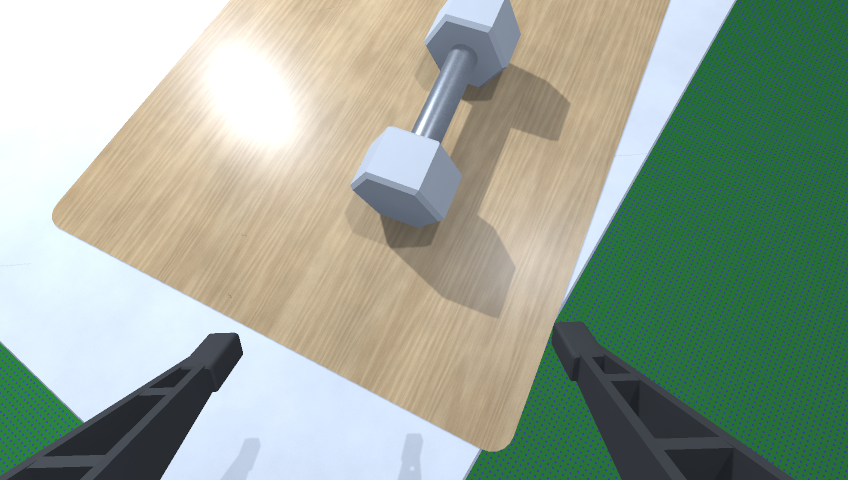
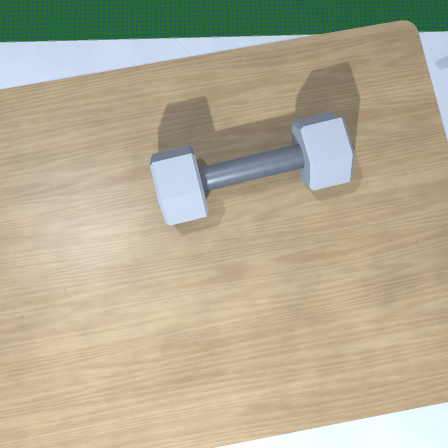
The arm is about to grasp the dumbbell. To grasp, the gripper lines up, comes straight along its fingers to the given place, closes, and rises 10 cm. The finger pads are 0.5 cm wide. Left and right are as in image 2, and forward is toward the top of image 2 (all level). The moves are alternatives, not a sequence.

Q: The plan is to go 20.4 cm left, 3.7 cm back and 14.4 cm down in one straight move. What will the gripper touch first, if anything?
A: The dumbbell

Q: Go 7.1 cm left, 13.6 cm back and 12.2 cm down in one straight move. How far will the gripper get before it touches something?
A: About 15.7 cm

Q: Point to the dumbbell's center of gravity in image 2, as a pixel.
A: (250, 167)
